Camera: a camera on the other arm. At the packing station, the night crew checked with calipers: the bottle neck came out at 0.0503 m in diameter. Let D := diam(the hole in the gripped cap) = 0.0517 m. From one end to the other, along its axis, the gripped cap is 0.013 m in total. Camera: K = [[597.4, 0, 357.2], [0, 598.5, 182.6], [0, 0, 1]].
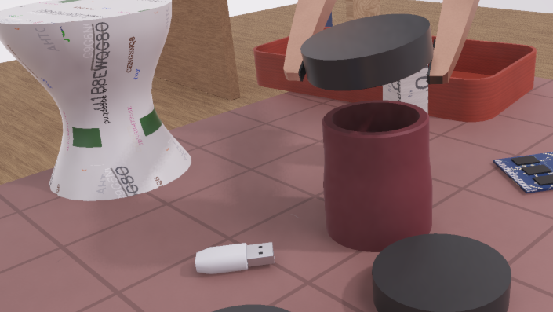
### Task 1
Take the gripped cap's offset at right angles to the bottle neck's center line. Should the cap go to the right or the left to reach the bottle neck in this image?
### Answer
The right

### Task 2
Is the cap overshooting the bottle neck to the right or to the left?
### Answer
left

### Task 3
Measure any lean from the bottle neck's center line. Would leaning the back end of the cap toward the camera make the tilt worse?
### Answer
Yes

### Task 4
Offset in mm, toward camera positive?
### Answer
8.1 mm

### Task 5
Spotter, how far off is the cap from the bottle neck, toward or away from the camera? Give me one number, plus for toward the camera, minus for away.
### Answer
+8.1 mm

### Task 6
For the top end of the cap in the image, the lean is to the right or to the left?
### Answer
left

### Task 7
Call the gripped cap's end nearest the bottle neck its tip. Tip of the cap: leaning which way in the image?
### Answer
Right
